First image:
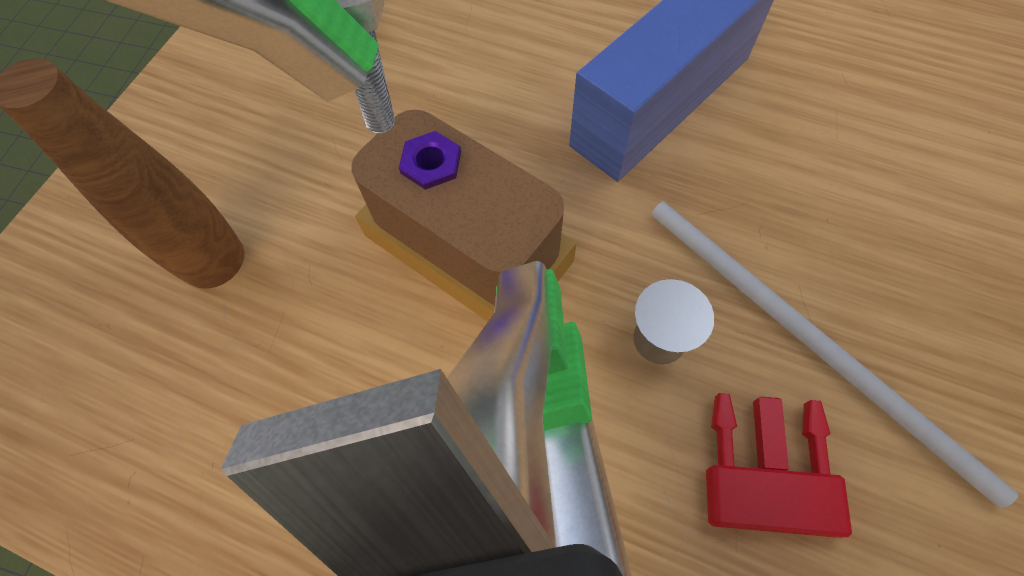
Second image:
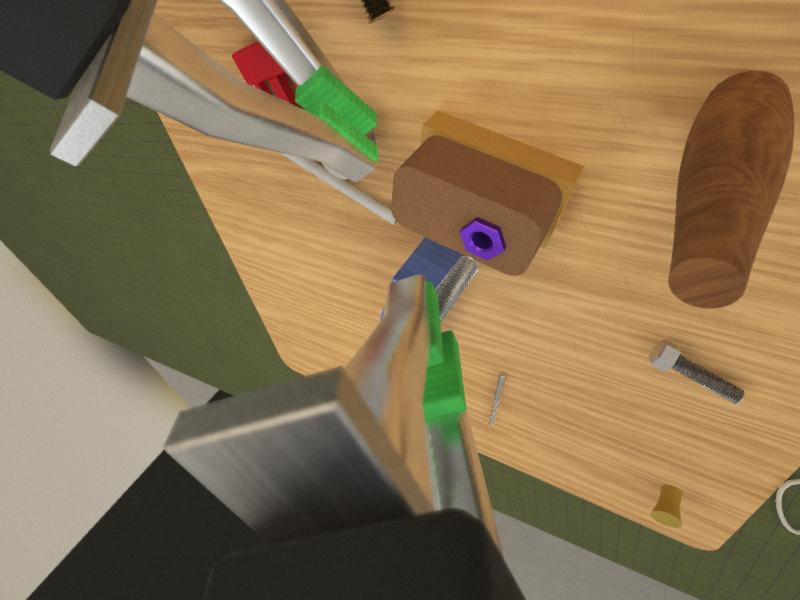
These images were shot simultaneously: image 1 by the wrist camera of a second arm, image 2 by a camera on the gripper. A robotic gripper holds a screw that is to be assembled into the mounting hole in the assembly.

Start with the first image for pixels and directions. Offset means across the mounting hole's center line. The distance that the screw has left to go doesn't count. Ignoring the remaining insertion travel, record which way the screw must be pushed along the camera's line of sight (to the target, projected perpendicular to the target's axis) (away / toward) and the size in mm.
Away, 3.6 mm
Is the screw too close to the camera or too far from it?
Too close
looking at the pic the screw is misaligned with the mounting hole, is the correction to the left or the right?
to the right
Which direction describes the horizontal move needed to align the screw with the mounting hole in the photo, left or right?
Right
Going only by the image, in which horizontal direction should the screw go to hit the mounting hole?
Rightward
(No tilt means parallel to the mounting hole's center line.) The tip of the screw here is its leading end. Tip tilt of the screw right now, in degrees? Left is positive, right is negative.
+2.7°
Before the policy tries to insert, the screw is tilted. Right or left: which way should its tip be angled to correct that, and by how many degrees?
Right, 2.7 degrees
